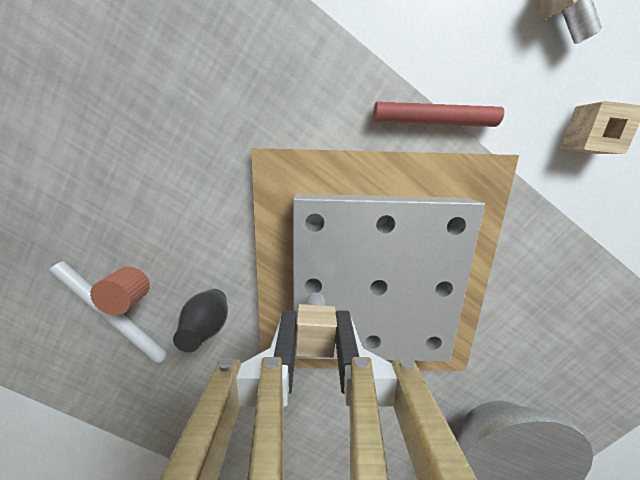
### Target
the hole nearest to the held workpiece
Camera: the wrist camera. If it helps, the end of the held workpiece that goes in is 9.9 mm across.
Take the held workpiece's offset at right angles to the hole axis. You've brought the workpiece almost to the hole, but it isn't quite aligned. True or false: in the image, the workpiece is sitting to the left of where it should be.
False

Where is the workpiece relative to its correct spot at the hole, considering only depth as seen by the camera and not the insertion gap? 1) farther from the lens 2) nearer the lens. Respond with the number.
1
